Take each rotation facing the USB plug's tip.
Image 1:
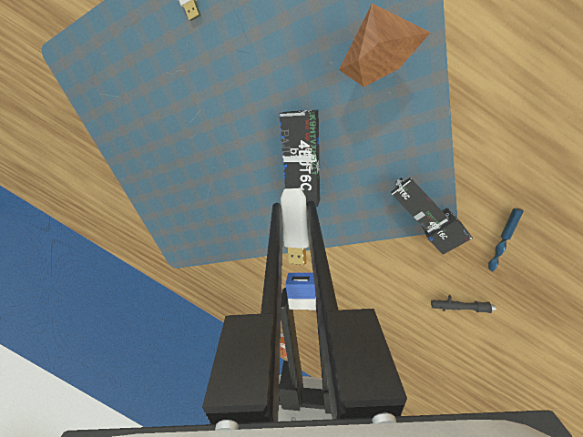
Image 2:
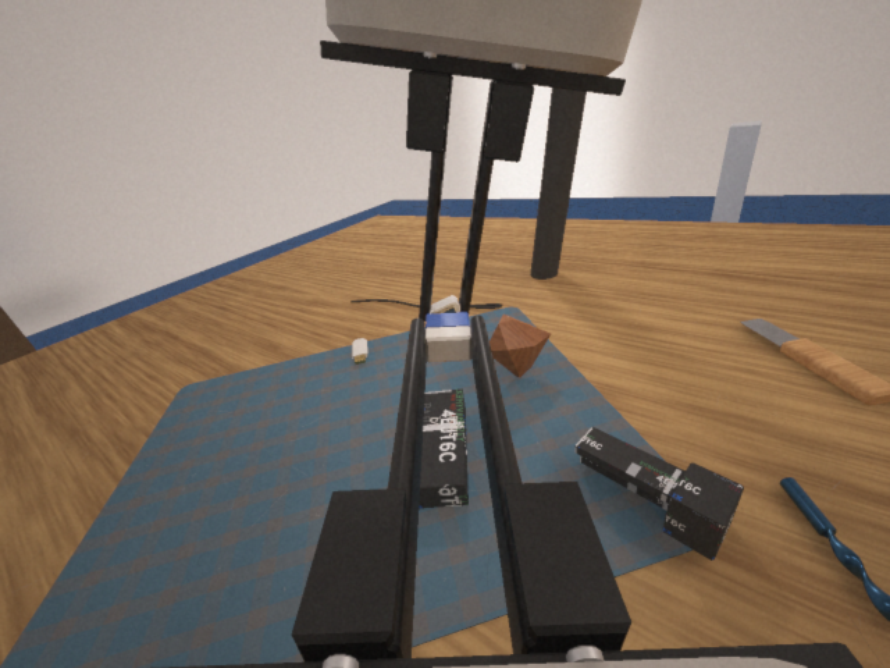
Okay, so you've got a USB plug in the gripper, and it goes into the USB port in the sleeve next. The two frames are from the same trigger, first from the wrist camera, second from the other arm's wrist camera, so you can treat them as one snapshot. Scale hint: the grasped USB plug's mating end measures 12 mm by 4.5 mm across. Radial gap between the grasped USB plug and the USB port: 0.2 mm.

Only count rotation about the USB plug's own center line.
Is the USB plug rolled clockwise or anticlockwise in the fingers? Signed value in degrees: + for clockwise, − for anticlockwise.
-31
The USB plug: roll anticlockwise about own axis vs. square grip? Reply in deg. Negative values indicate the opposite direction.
31
